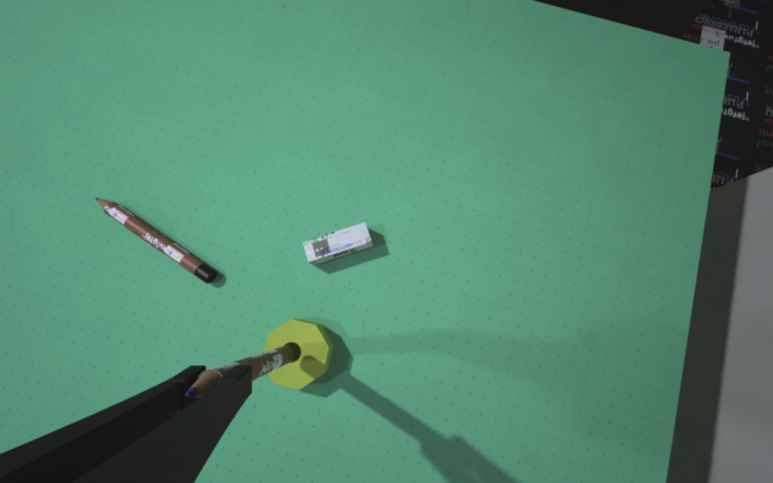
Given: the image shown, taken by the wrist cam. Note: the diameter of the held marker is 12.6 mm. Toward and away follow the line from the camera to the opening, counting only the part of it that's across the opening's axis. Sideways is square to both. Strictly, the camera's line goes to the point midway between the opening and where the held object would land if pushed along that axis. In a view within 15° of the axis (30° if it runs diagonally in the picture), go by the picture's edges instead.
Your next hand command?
It's lined up and straight, so guide it straight in.
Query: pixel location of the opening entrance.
[291, 352]
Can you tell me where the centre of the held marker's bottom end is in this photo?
[284, 354]
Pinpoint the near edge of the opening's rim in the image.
[300, 348]
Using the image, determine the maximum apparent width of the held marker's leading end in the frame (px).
16 px
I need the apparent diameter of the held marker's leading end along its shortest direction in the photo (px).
14 px
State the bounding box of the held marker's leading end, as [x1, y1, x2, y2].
[277, 347, 292, 362]
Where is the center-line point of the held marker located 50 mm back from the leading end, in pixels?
[261, 364]
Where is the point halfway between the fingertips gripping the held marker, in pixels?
[220, 379]
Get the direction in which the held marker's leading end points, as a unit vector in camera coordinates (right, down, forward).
[0.00, 0.20, 0.98]
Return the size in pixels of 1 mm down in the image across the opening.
1.3
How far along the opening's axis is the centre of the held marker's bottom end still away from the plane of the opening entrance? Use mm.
Can't tell exactly from this far: probably 9 to 40 mm. A closer look would settle it.
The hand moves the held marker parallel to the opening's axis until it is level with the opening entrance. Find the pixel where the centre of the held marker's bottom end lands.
[291, 352]
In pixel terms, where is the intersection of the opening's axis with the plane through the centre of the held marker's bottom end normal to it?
[284, 354]
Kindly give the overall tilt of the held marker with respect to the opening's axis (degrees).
0°
